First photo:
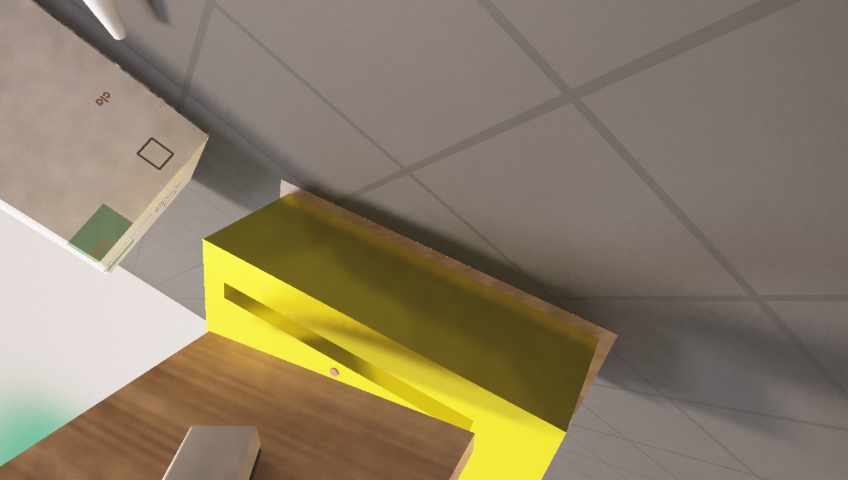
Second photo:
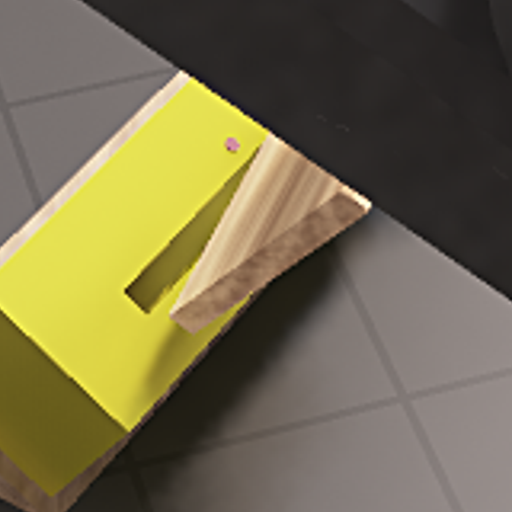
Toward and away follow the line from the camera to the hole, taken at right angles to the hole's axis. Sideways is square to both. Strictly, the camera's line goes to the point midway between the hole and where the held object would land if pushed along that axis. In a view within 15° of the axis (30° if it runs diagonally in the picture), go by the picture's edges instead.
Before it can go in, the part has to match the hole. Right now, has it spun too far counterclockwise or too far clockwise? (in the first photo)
counterclockwise
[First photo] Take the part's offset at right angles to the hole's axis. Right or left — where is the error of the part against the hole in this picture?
Right
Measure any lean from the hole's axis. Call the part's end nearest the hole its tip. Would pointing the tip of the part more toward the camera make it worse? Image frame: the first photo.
No
